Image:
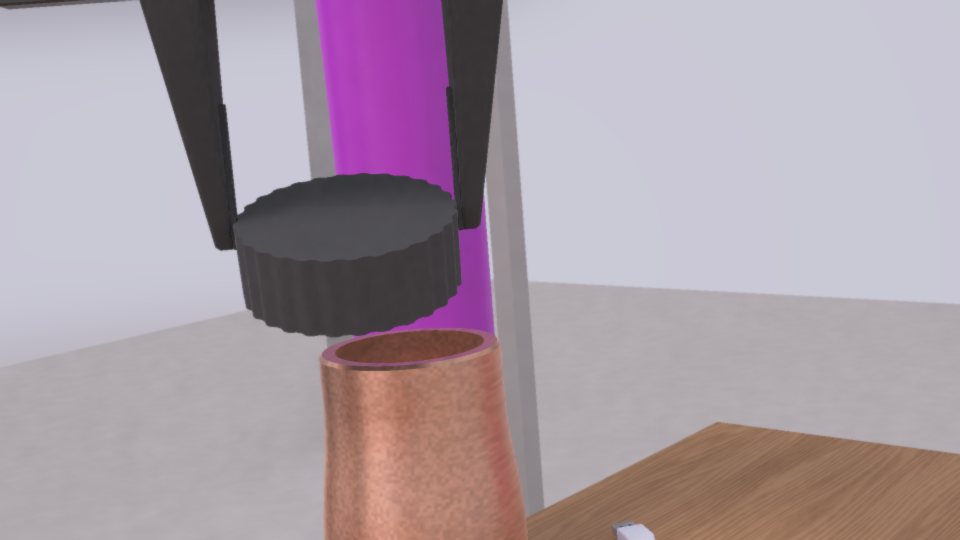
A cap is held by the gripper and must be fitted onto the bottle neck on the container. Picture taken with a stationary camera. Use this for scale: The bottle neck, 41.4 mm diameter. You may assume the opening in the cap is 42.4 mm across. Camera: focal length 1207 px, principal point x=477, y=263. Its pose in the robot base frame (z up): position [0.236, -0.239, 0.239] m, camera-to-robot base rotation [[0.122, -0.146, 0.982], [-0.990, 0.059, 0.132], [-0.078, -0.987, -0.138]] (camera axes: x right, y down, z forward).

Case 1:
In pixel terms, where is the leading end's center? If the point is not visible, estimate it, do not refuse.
x=353, y=284
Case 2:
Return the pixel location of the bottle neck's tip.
x=409, y=345
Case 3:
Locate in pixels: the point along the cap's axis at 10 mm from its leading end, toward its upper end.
x=349, y=242
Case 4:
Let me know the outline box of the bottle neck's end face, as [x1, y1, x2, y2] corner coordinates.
[321, 327, 496, 366]
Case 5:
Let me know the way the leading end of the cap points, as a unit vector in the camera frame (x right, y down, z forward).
[0.05, 0.90, 0.43]
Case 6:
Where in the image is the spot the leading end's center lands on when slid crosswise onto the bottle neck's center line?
x=403, y=275
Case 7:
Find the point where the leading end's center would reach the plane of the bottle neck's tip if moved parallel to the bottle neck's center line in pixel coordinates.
x=360, y=357
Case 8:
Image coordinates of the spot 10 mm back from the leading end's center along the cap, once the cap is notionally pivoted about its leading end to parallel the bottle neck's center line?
x=349, y=239
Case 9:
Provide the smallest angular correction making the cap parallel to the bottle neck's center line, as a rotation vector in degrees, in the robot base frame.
[-3, 17, 0]
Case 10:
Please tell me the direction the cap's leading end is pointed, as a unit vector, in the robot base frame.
[0.30, 0.06, -0.95]
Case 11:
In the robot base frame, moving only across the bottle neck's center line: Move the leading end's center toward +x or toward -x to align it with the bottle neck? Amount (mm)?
9.4 mm +x
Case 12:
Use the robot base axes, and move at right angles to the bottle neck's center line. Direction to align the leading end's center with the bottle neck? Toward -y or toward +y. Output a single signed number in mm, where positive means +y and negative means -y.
-9.4
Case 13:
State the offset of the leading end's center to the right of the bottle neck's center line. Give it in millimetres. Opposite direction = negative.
-11.2
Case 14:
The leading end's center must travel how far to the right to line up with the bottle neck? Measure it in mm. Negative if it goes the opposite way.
11.2
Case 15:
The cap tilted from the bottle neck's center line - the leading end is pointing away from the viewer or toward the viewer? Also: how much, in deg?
18 degrees away
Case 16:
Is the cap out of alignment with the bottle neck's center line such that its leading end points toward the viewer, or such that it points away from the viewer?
away
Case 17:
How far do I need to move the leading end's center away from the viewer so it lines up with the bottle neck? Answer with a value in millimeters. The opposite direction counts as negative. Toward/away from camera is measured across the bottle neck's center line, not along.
7.2
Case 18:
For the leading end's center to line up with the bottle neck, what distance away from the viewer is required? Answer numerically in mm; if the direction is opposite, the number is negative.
7.2
